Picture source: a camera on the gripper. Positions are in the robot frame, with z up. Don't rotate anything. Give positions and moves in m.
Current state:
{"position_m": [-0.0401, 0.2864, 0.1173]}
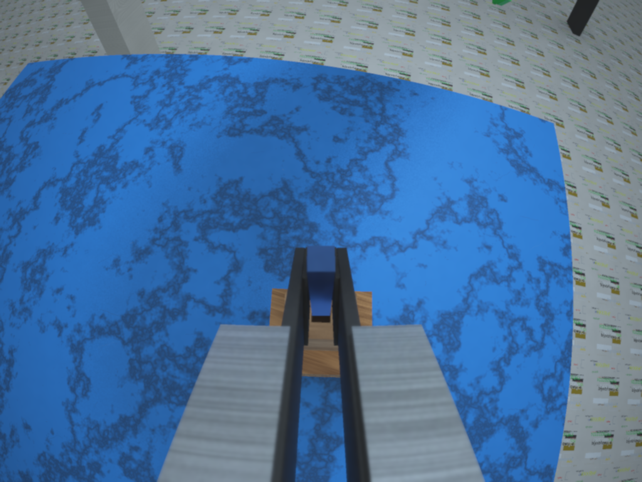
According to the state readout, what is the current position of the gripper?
[-0.0401, 0.2864, 0.1173]
